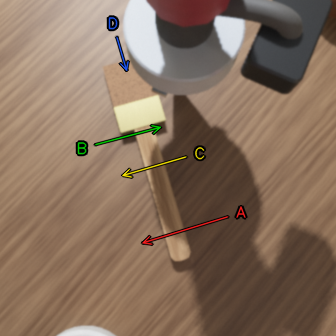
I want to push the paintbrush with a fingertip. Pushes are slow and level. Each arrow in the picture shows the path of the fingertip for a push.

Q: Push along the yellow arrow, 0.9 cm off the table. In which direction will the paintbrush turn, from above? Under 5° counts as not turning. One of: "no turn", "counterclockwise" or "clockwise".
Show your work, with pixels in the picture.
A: The push goes from [186, 156] to [122, 175].
In the picture, it goes mostly left.
The center of mass is at [145, 135].
The push's line passes below the center of mass.
Pushing left, below the center of mass, turns it clockwise.
Answer: clockwise
